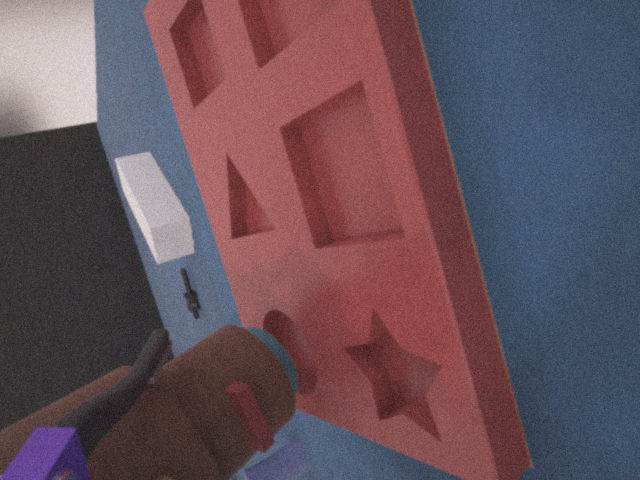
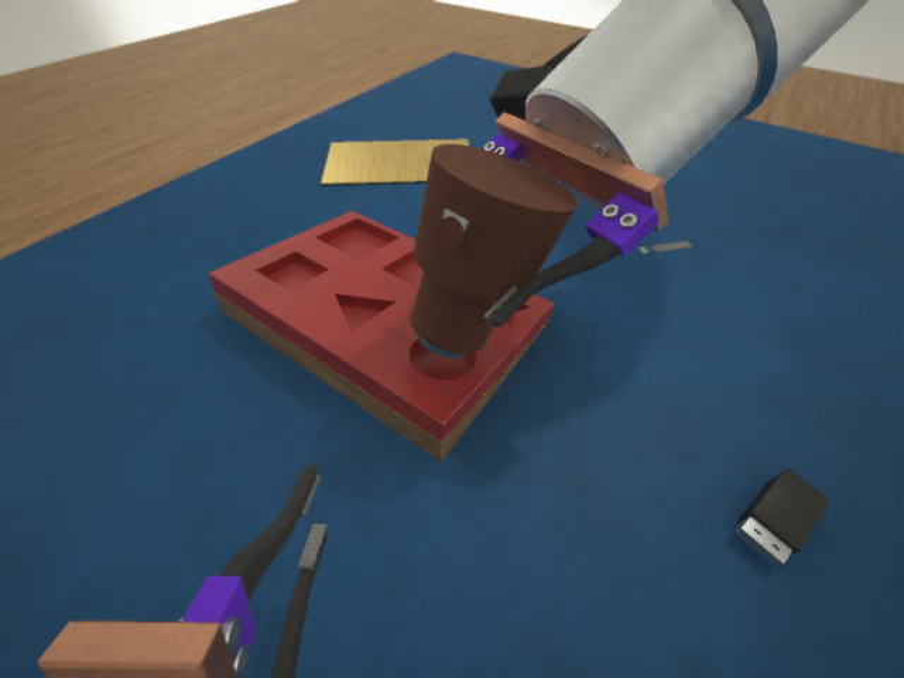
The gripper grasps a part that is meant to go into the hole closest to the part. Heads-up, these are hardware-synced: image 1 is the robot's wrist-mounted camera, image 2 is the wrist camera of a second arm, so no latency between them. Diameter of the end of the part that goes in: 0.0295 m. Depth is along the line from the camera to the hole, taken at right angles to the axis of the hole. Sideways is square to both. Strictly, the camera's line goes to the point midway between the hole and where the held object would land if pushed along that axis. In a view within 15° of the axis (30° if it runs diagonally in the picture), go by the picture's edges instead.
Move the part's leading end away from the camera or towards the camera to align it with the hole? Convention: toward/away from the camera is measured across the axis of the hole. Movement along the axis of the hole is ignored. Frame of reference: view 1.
away
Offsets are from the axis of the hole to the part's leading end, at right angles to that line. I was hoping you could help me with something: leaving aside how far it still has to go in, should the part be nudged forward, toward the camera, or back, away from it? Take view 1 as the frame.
back
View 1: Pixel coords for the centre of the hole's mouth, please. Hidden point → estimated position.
(288, 352)
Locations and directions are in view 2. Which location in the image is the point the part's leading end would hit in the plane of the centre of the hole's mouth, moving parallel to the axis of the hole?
(443, 351)
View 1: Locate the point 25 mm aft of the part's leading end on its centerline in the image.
(210, 409)
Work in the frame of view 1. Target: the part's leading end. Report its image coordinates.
(267, 362)
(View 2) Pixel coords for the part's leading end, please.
(445, 337)
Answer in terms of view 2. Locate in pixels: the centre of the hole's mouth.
(442, 354)
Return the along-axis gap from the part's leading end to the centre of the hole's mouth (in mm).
9.5
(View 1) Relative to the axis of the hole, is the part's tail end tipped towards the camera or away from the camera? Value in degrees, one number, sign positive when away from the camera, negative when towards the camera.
-7
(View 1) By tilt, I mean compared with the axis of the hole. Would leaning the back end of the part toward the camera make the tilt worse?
Yes
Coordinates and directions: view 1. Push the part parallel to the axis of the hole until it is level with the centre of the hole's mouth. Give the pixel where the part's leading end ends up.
(290, 350)
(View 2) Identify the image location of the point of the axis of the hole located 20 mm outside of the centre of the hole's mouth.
(446, 323)
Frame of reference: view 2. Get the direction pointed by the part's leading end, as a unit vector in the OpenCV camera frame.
[-0.29, 0.75, 0.60]
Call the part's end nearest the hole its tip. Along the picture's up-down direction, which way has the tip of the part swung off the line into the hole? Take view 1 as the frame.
Upward
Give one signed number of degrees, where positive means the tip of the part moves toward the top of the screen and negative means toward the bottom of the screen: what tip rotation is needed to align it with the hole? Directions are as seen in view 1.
-10
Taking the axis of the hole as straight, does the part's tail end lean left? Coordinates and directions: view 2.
no
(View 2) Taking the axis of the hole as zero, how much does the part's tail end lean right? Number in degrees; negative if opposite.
11
